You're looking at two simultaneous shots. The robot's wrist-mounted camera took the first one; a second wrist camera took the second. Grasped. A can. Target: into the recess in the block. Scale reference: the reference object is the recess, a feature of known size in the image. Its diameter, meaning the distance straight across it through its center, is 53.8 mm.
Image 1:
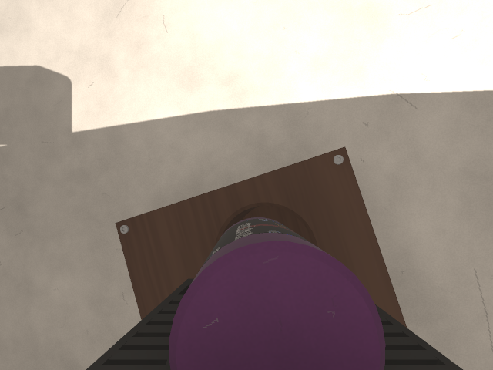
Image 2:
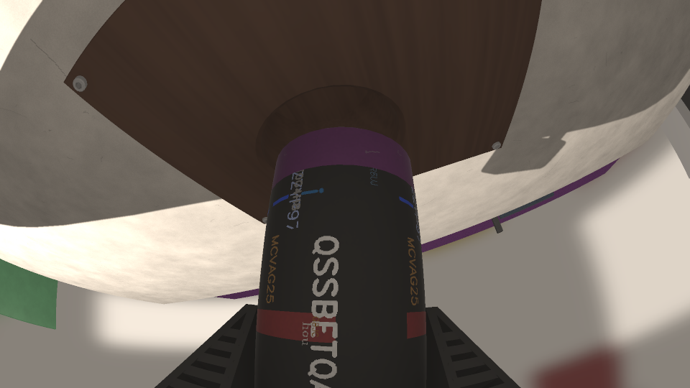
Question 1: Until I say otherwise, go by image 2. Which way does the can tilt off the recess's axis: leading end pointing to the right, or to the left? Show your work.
Leading end at x=343, y=168
50 mm back along its center line: x=341, y=320
If it were straight, that would be at x=378, y=316
The difference has a component of 37.1 px to the left
At about 3.59 px/mm, that's 37.1 / 3.59 = 10.3 mm
Its back end leans asin(10.3 / 50) = 12° that way, so its leading end points to the right
=> Right
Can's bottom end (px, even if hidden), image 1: x=258, y=262
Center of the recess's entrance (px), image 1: x=264, y=255
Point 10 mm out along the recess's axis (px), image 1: x=262, y=258
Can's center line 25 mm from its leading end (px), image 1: x=260, y=273
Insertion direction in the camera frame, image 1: [0.21, 0.02, 0.98]
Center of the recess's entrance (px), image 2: x=332, y=147
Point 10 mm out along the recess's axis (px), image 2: x=337, y=168
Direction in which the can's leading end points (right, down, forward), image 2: [0.01, -0.89, 0.45]
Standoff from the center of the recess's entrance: 11.5 mm
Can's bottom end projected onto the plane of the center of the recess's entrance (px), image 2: x=337, y=143
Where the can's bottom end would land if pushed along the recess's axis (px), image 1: x=261, y=257
